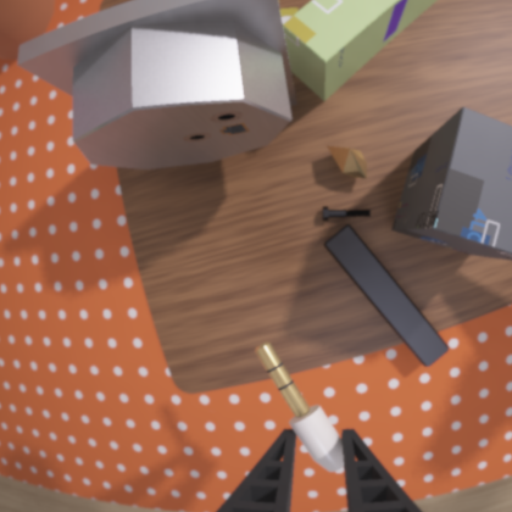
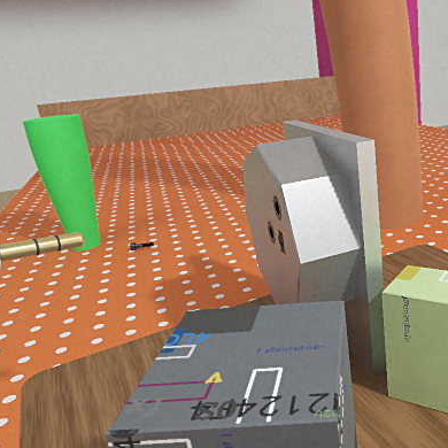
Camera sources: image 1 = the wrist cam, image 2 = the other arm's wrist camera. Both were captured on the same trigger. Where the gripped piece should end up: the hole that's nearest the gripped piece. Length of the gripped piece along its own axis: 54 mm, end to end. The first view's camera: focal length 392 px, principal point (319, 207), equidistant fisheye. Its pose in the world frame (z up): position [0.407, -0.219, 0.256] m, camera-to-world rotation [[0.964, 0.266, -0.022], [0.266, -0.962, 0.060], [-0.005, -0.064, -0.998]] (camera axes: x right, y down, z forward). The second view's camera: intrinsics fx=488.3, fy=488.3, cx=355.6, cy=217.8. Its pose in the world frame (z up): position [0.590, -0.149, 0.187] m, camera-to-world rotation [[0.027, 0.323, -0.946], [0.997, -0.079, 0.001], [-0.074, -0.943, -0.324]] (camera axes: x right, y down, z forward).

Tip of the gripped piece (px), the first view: (261, 344)
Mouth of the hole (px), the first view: (226, 117)
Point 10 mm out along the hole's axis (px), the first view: (229, 142)
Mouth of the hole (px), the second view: (277, 208)
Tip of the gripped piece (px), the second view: (82, 238)
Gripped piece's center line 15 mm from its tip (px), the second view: (41, 246)
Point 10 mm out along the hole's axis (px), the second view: (257, 212)
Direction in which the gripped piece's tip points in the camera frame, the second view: [0.67, -0.16, 0.72]
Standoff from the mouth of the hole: 84.7 mm
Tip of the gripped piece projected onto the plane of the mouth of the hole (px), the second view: (276, 199)
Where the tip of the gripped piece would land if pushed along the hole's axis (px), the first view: (224, 113)
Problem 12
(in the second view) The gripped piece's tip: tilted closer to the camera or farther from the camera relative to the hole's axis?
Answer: Farther
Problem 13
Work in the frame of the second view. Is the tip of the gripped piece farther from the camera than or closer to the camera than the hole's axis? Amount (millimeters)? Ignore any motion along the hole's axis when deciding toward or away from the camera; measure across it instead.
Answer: 1.3 mm closer
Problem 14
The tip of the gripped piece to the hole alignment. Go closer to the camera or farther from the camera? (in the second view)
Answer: Farther
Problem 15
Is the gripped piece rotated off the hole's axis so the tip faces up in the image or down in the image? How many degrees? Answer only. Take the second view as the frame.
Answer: 1° down
